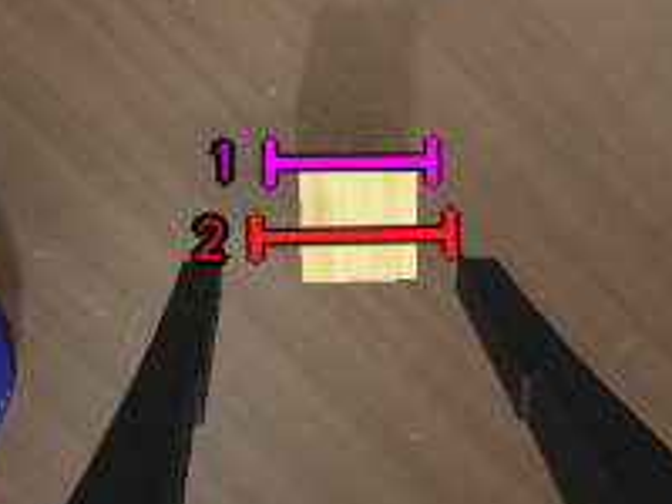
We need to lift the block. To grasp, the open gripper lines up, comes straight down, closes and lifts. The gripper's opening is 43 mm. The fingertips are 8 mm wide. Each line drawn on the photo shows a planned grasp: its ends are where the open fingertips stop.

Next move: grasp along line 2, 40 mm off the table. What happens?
The fingers miss it, and close on air.
